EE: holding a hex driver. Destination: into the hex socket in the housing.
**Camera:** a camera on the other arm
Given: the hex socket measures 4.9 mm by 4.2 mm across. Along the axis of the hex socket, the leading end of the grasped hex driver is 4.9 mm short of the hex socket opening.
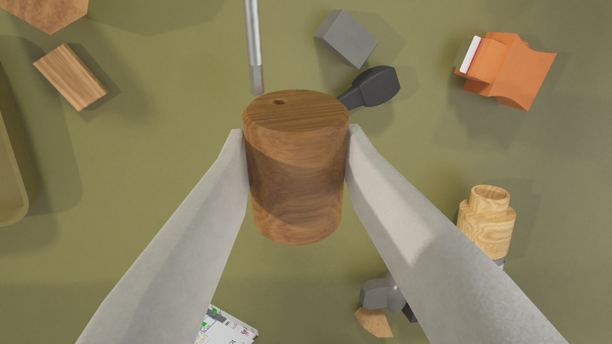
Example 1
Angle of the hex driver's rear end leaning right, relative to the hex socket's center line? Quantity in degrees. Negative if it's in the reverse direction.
0
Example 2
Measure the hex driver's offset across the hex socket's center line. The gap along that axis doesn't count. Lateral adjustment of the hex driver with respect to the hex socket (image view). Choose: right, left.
Right
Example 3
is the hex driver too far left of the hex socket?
yes
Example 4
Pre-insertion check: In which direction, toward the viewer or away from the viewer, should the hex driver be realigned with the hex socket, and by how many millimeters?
Away from the viewer, 4 mm
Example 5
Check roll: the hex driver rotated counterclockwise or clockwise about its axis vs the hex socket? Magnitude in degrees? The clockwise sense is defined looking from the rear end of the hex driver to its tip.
Hard to tell from this view: probably between 25 deg clockwise and 9 deg counterclockwise. A closer look or another angle would help.
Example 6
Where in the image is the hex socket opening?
(280, 101)
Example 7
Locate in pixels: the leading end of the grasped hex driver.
(257, 93)
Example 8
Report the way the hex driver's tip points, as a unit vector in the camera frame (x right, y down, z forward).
[0.00, 0.82, 0.58]
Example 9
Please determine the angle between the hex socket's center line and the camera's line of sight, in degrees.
66 deg
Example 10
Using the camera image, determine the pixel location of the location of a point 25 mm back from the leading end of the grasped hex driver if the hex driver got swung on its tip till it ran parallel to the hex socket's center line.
(251, 11)
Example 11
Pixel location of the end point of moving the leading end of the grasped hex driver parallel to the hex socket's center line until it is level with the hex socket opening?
(258, 107)
